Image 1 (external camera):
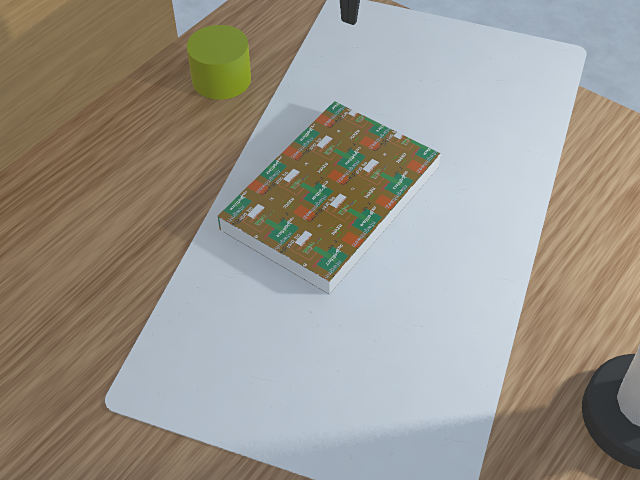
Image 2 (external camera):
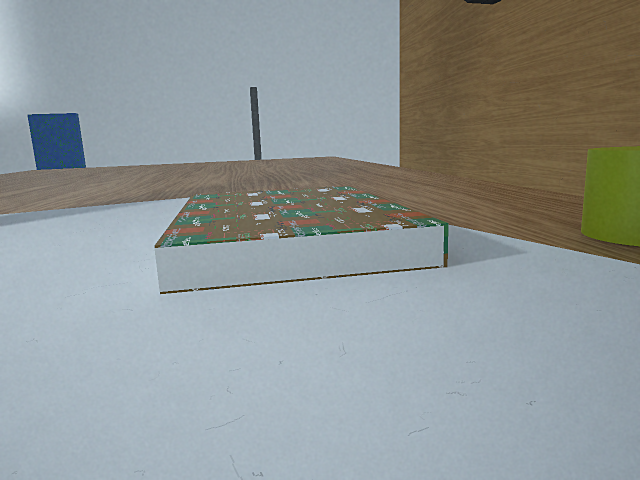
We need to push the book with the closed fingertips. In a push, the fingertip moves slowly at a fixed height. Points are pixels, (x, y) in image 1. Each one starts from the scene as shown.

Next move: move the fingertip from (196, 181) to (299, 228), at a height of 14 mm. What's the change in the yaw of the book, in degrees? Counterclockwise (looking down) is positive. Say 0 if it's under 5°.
30

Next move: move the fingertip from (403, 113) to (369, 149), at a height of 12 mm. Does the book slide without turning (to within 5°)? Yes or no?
Yes

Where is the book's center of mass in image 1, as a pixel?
(332, 190)

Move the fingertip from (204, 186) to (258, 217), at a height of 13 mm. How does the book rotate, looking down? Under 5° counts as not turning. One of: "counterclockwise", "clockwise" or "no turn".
counterclockwise

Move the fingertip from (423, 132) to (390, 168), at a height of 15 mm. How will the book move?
It slides, and turns clockwise by about 5° (seen from above).

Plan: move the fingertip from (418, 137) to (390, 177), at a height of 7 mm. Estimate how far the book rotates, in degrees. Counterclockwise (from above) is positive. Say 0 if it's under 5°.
-9

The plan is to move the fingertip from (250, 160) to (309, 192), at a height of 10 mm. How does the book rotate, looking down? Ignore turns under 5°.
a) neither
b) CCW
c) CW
b

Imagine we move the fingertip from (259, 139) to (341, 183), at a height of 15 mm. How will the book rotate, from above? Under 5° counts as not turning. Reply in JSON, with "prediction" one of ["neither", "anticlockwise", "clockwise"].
{"prediction": "clockwise"}

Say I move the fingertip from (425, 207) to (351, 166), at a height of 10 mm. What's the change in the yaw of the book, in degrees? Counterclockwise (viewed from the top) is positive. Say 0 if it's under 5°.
28

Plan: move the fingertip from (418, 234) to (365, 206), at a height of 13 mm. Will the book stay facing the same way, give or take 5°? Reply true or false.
true
